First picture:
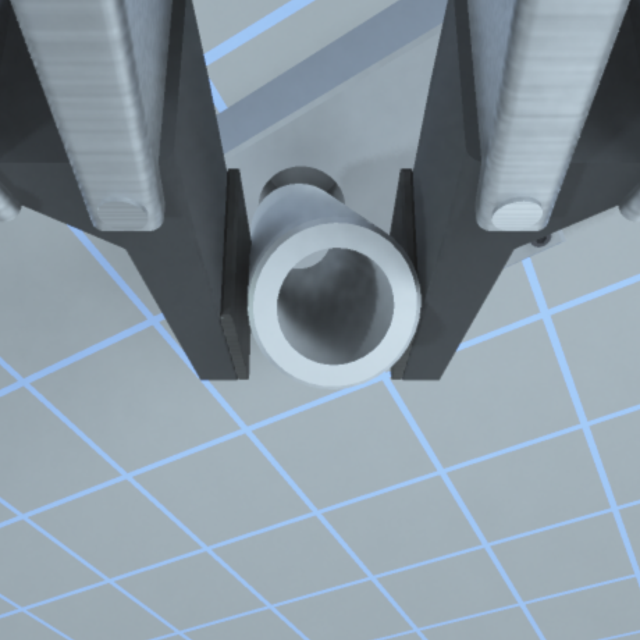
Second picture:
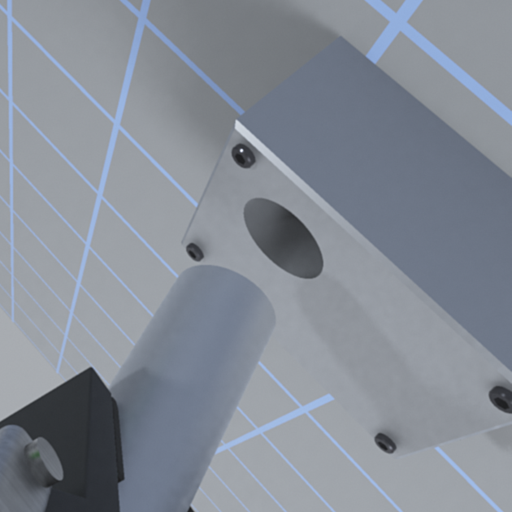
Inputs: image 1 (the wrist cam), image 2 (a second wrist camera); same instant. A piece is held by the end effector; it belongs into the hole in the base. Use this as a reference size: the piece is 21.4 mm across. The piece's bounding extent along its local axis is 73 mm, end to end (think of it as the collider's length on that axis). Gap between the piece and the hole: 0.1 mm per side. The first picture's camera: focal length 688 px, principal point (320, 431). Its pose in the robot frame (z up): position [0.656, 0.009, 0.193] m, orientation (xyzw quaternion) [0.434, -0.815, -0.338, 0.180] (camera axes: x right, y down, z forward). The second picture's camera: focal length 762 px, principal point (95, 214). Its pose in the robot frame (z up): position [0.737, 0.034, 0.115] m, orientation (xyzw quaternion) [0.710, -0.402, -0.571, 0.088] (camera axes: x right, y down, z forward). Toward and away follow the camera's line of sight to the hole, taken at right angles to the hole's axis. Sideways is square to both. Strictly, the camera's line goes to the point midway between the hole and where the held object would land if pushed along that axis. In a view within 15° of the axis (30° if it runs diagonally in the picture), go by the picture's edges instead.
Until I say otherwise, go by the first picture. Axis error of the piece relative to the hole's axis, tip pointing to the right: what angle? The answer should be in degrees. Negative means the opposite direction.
-4
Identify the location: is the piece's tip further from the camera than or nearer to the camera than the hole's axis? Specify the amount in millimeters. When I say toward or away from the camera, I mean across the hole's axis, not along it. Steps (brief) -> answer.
The first picture: tip at (299, 235), hole at (301, 208)
The second picture: tip at (223, 306), hole at (281, 238)
Let g be the gap along the axis, d the offset away from the first picture's camera, and s the offset to the right in the first picture
s ≈ -0.4 mm
In the first picture it looks 5.6 mm out along the axis: 0.46 g + 0.89 d = 5.6
In the second picture it looks 17.3 mm out along the axis: 0.88 g + 0.43 d + 0.22 s = 17.3
Solving: g = 22.3 mm, d = -5.2 mm
Final answer: 5.2 mm nearer
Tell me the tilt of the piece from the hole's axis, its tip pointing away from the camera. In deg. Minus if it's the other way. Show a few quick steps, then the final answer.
Tip at (299, 235)
50 mm back along its center line: (319, 275)
If it were straight, that would be at (292, 386)
The difference has a component of 96.6 px nearer to the camera
At about 5.03 px/mm, that's 96.6 / 5.03 = 19.2 mm
Its back end leans asin(19.2 / 50) = 23° that way, so its tip points further from the camera
Final answer: 23
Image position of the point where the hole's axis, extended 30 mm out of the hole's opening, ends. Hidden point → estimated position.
(299, 275)
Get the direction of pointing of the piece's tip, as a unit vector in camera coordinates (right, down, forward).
[-0.09, -0.38, 0.92]
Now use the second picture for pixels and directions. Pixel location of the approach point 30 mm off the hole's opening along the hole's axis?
(183, 327)
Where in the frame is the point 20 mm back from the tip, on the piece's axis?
(182, 380)
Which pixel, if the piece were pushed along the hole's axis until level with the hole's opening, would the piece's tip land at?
(297, 238)
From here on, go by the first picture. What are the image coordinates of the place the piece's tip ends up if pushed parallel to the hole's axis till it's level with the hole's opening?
(301, 188)
